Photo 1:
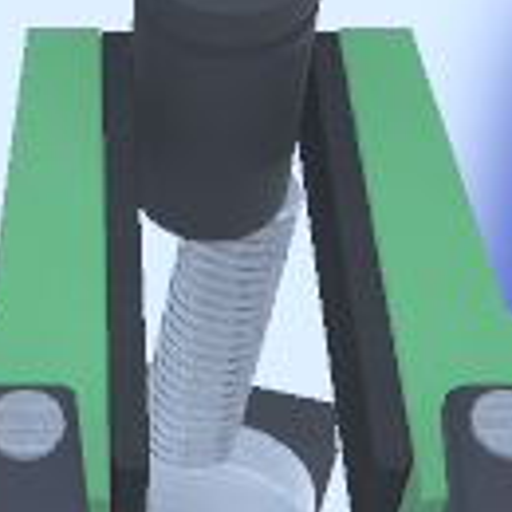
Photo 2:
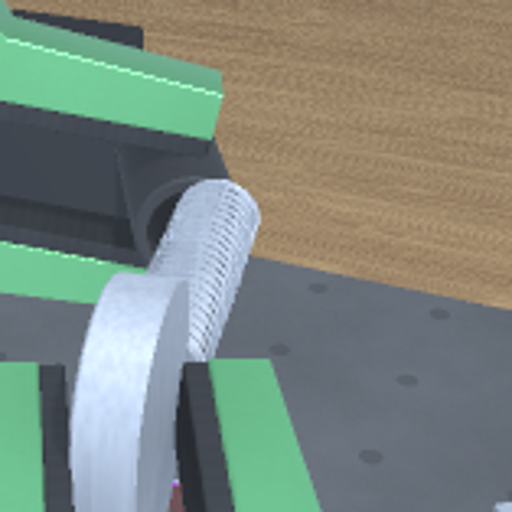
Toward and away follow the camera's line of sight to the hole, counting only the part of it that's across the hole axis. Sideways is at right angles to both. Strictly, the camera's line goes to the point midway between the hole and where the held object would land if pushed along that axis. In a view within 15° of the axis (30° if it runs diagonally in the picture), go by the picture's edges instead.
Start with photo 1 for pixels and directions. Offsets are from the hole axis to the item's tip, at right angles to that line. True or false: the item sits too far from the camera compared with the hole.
True
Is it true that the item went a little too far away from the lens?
Yes
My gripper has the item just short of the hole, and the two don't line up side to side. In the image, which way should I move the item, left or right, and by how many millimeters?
Left, 3 mm
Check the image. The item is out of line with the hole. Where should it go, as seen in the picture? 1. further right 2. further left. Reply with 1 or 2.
2
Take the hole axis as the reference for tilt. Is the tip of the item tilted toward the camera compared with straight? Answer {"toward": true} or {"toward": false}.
{"toward": false}
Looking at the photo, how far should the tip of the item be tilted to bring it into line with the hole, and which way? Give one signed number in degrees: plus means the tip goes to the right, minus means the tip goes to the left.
-6°
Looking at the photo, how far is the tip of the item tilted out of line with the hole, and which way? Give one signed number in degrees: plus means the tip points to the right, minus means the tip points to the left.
6°
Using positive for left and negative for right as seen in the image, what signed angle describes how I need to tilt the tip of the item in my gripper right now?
6°
